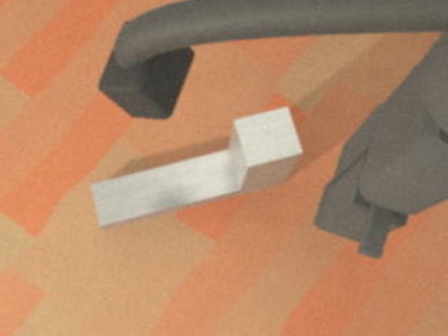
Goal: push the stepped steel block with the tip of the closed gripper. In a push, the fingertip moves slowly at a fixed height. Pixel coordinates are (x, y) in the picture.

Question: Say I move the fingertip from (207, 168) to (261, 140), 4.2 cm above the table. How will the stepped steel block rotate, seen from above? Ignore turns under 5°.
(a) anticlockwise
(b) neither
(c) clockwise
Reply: b

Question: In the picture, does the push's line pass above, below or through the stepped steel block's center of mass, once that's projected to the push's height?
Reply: Through it

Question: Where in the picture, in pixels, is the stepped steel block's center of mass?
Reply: (220, 169)

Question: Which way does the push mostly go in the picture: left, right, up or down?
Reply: right
